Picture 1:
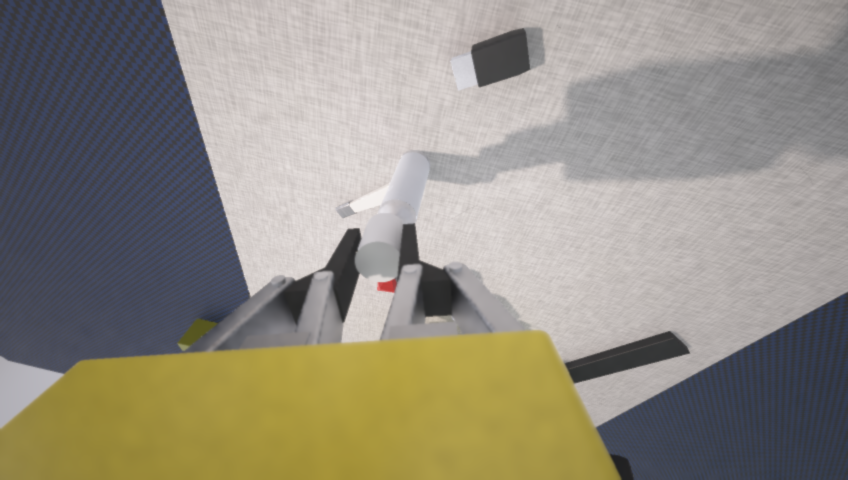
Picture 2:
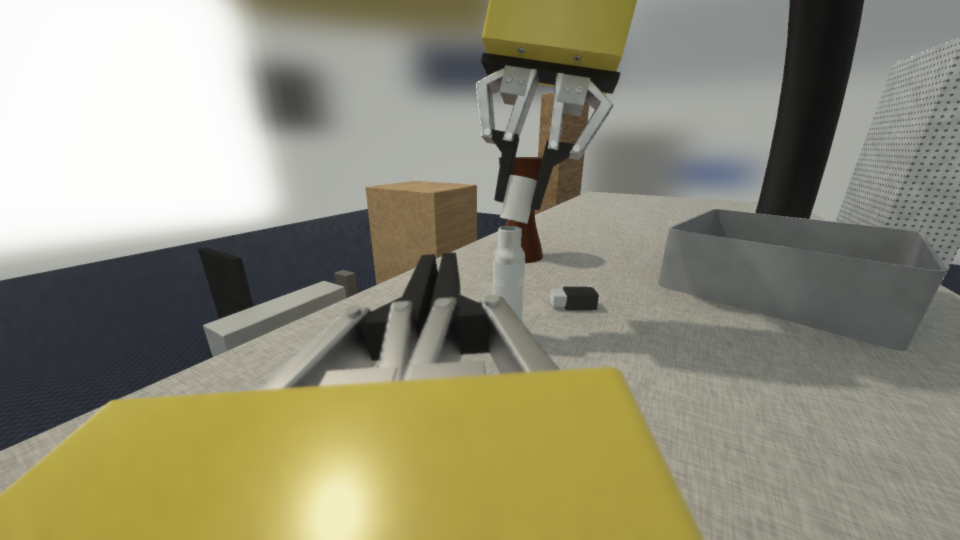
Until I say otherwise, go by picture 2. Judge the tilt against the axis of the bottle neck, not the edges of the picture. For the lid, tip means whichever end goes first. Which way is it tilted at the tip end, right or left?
left
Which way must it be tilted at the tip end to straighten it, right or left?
right
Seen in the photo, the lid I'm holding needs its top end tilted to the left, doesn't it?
Yes
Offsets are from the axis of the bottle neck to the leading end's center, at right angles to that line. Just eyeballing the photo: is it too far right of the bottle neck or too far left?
It's too far right.
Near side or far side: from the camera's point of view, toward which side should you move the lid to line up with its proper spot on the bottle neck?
Near side
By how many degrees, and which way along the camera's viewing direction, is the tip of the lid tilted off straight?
11.3° toward the camera
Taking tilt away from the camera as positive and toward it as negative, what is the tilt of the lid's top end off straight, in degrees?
+11.3°
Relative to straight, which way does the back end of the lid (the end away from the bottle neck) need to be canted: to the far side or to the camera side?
Camera side
